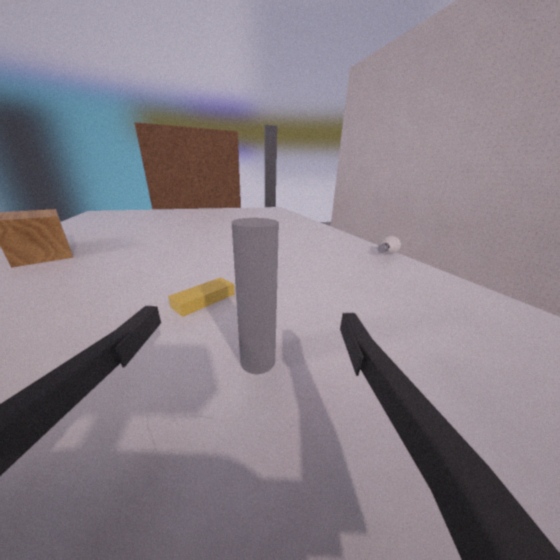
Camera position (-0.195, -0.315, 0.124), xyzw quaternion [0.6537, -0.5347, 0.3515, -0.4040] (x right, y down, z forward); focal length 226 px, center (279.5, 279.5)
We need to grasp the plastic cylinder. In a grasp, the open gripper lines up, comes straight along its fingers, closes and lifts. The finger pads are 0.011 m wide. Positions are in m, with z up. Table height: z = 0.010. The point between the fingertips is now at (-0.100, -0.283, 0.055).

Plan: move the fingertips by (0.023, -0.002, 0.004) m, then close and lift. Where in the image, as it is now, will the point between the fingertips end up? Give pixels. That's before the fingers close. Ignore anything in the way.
(263, 291)

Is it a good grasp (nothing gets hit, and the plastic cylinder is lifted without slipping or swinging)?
Yes.

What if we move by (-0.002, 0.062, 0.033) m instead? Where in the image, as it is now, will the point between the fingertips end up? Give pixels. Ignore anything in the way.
(126, 248)

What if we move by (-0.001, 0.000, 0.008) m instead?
(249, 305)
